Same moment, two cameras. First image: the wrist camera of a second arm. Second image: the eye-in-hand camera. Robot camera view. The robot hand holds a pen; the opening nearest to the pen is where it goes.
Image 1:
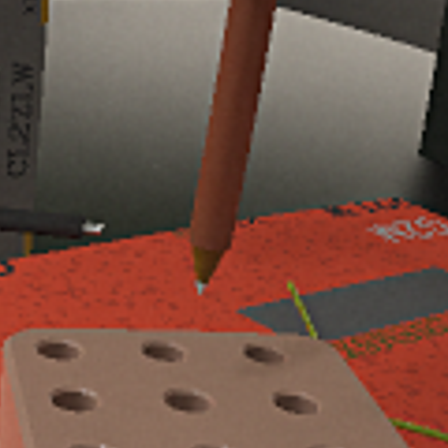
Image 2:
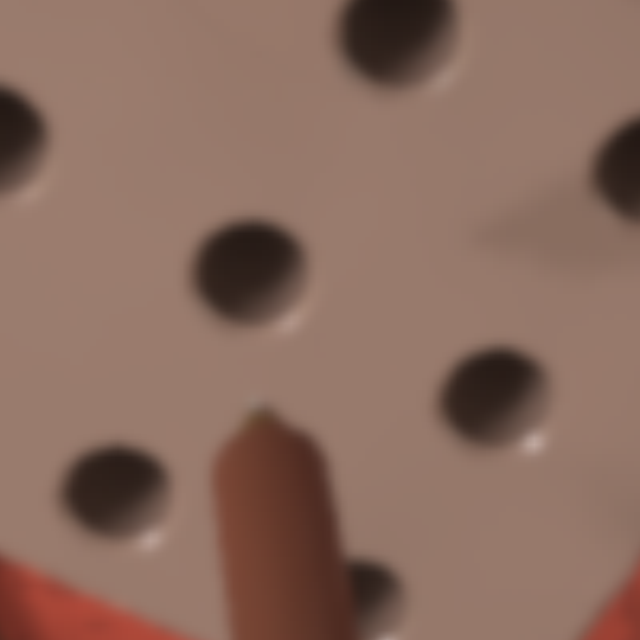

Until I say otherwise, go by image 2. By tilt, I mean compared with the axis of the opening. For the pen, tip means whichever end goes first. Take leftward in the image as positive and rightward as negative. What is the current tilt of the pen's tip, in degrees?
3.7°

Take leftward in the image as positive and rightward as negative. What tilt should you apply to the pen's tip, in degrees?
-3.7°

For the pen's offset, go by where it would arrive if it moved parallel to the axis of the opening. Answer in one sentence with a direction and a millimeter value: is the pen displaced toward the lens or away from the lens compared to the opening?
It is displaced 1.4 mm toward the lens.

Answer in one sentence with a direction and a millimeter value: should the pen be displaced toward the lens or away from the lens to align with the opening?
It should be displaced 1.4 mm away from the lens.

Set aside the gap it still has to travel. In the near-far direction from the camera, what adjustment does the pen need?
Move it farther from the camera.
